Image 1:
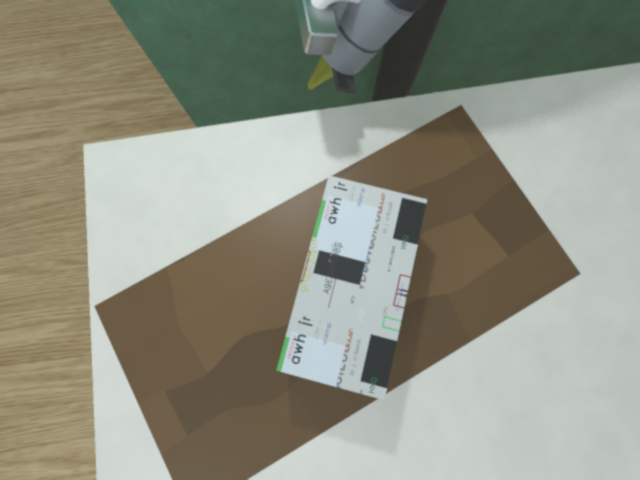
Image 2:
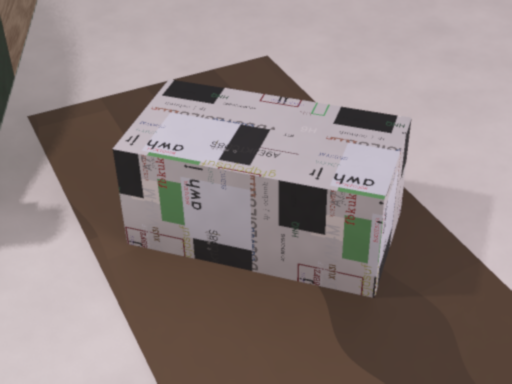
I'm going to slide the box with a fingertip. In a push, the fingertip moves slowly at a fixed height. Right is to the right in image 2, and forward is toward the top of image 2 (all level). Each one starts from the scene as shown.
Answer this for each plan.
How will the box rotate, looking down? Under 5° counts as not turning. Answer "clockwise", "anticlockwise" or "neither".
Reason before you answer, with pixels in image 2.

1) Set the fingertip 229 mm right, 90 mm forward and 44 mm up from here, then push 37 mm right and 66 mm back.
Center of mass: (265, 182)
Path: (261, 106) to (317, 158)
Looking along the push, its line passes 29 mm left of the center of mass.
Pushing on the left turns it clockwise.
Answer: clockwise

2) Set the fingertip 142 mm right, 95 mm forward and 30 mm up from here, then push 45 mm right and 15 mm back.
Center of mass: (265, 182)
Path: (146, 119) to (205, 130)
Looking along the push, its line passes 36 mm left of the center of mass.
Pushing on the left turns it clockwise.
Answer: clockwise

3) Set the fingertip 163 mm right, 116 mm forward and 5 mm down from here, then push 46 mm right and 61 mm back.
Center of mass: (265, 182)
Path: (179, 142) to (236, 188)
Looking along the push, its line passes 1 mm right of the center of mass.
The fingertip meets that side 56° from head-on, so it slides along it, and the force ends up right of the center of mass.
That turns it counterclockwise.
Answer: anticlockwise
